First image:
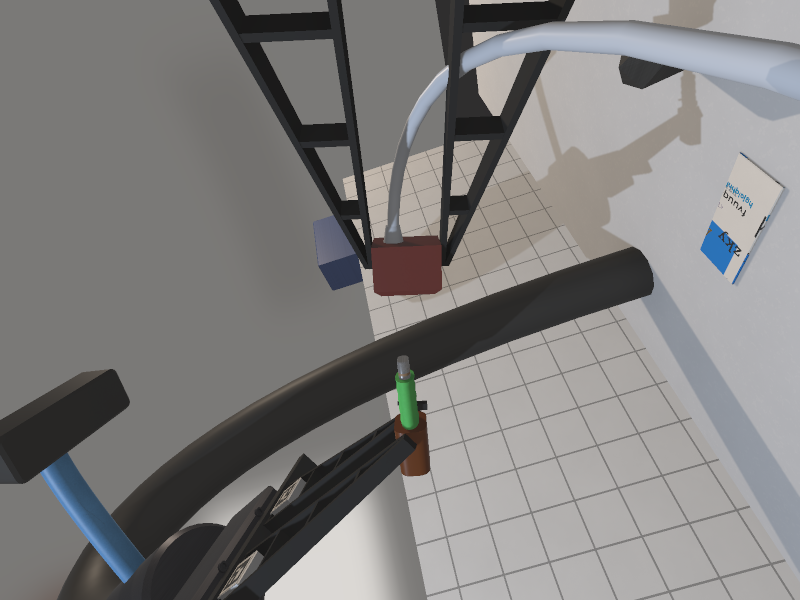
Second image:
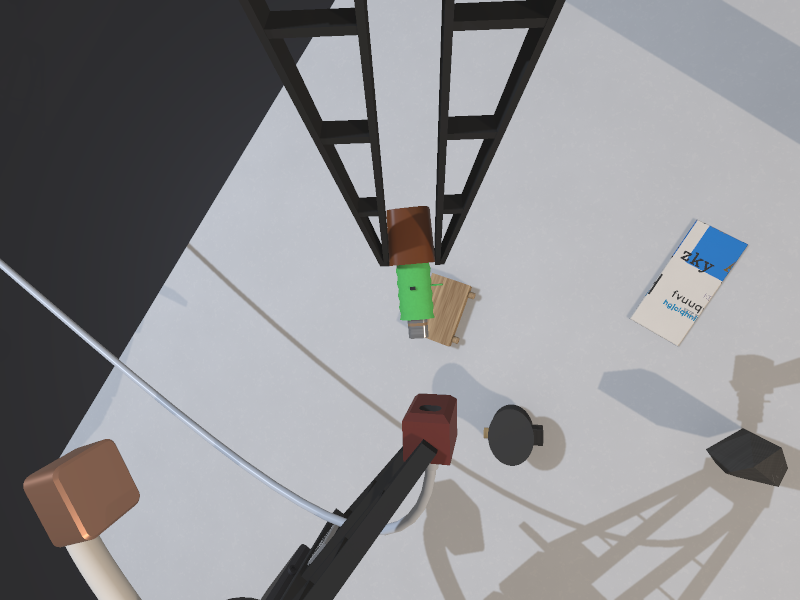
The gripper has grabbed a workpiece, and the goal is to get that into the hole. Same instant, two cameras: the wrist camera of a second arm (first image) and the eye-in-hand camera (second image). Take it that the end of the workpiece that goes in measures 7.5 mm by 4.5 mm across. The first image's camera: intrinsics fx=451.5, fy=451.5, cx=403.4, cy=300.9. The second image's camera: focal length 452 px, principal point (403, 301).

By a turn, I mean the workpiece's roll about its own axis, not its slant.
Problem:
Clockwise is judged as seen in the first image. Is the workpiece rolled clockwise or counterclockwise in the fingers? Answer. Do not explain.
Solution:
Counterclockwise
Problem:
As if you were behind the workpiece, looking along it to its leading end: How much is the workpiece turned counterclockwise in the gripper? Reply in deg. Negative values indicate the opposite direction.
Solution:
-10
